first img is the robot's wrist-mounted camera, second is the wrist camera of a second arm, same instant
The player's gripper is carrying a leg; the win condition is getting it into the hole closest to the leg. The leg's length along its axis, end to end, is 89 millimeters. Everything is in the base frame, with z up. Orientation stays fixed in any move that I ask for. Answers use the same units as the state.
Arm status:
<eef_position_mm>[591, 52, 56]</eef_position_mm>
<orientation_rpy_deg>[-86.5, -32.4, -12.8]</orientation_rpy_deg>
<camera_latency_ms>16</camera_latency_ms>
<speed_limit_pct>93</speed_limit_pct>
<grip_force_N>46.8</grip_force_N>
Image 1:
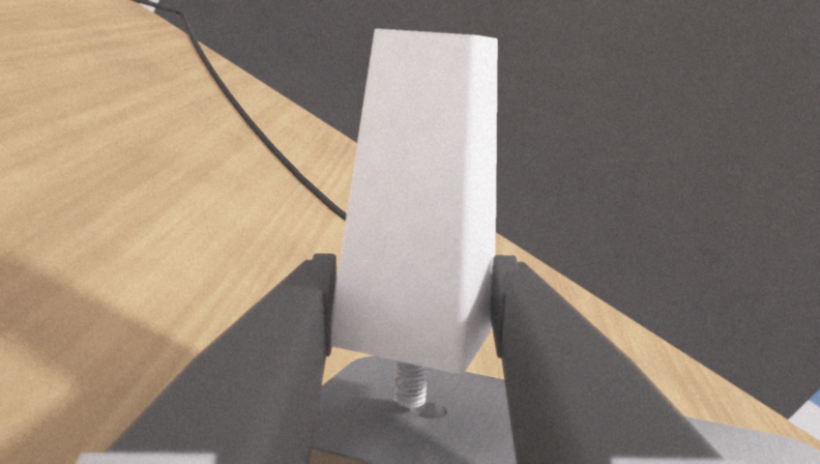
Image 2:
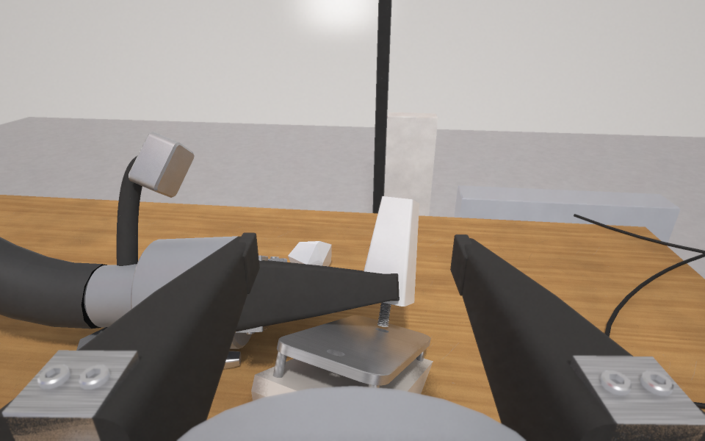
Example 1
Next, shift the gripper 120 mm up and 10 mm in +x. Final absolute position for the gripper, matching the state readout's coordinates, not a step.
[601, 52, 176]
